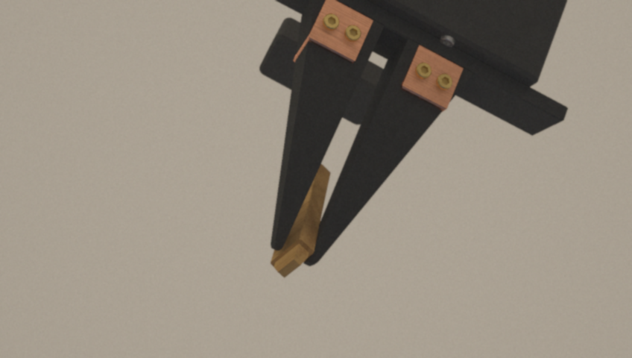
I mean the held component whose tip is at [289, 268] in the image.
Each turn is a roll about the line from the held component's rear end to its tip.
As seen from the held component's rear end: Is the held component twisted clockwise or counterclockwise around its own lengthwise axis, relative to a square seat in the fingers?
counterclockwise
